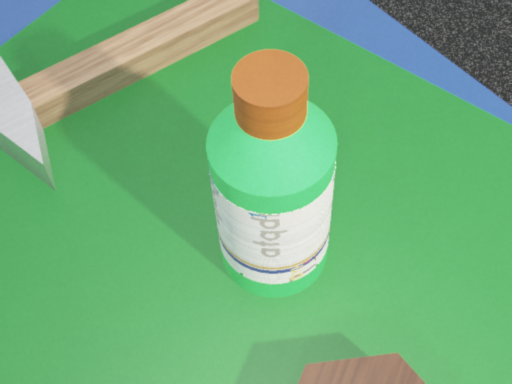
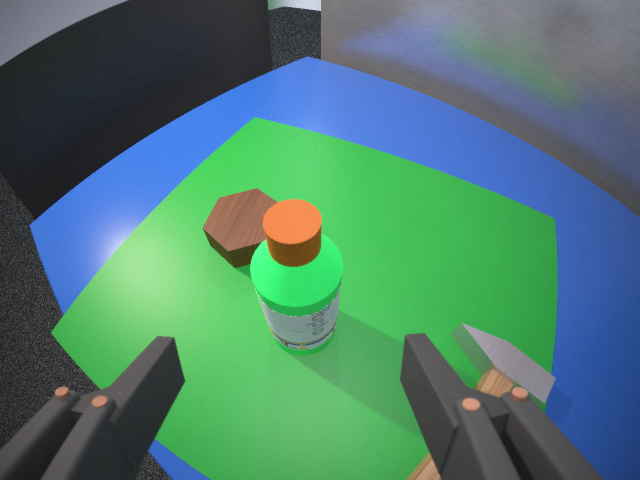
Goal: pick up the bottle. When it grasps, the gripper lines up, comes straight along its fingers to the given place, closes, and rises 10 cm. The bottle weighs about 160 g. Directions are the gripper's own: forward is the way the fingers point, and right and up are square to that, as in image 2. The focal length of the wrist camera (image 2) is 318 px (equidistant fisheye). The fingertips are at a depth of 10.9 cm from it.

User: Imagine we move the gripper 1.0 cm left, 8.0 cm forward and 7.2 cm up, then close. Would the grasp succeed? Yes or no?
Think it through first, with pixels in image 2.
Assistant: Open fingertips: (202, 167) and (350, 161)
Their height above the table: 13.1 cm
Way in: clear.
Between the pads: nothing. They close 0.8 cm to the side of it.
Answer: No

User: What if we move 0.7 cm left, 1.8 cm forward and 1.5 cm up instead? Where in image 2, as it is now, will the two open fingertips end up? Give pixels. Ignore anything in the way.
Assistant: (174, 306) and (378, 304)

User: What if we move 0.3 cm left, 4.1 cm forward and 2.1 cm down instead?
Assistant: (209, 351) and (371, 349)

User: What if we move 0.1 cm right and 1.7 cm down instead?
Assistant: (191, 395) and (400, 393)

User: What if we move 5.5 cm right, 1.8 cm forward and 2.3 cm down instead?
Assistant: (323, 382) and (492, 363)

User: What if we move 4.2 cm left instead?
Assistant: (95, 350) and (287, 364)

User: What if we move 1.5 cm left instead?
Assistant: (146, 357) and (361, 362)
